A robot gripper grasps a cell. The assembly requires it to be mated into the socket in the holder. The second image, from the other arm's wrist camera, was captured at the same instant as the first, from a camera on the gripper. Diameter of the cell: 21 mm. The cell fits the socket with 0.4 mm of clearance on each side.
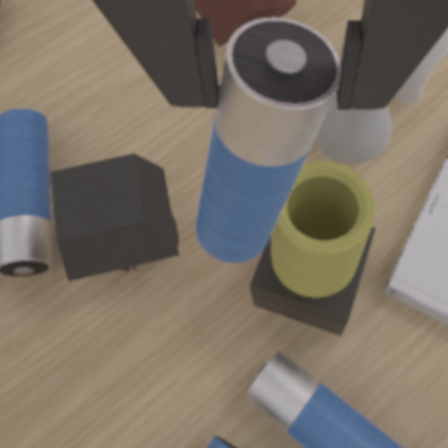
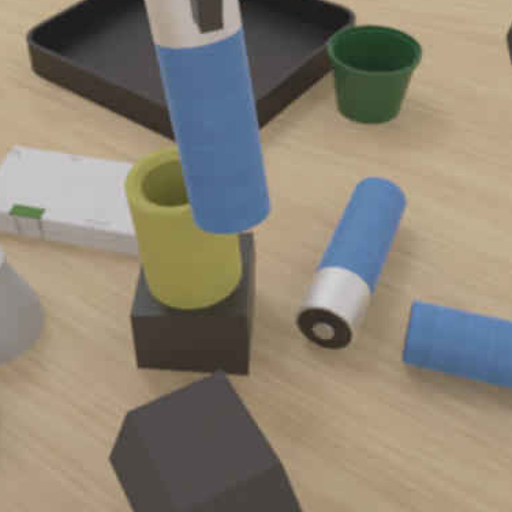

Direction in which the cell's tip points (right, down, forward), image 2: [0.17, 0.86, 0.48]
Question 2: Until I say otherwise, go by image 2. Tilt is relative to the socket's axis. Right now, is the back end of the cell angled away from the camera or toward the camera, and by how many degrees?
Away from the camera, 10.9 degrees
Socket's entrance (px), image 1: [323, 204]
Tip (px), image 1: [232, 228]
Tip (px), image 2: [232, 213]
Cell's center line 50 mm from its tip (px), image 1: [264, 125]
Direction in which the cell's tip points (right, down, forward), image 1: [-0.19, 0.49, 0.85]
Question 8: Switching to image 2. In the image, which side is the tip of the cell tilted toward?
Right
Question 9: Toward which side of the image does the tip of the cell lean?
Right
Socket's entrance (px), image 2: [176, 177]
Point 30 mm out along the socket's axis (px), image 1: [332, 150]
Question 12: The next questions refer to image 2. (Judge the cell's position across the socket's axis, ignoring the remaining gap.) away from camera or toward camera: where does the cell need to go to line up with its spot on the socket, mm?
away from camera, 25 mm
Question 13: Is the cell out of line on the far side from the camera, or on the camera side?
On the camera side, 25 mm.
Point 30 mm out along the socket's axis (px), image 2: [160, 93]
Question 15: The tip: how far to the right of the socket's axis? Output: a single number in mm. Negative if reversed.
14
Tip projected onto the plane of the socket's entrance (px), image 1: [233, 236]
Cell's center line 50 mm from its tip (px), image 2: [198, 36]
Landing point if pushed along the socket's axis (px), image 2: [234, 227]
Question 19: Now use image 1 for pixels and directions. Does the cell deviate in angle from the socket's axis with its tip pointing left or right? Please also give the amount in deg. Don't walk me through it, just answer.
Left, 11.1°
